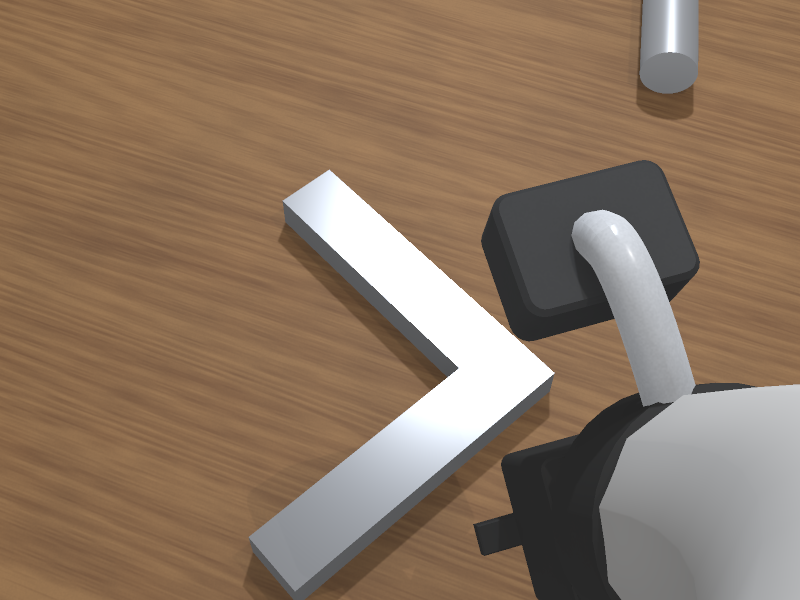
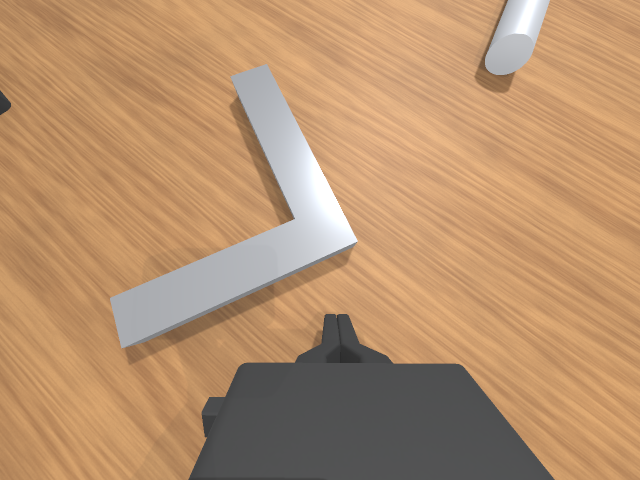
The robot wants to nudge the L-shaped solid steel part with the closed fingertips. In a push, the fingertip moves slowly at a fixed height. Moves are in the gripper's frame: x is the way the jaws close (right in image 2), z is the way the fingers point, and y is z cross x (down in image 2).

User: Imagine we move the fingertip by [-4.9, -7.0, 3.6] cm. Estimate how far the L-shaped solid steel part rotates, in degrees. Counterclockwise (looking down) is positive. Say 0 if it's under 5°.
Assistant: 0

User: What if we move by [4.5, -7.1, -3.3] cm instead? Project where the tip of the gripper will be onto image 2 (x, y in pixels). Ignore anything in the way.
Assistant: [498, 191]

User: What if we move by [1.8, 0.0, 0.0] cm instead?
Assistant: [371, 328]

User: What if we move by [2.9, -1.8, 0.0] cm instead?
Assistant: [395, 297]
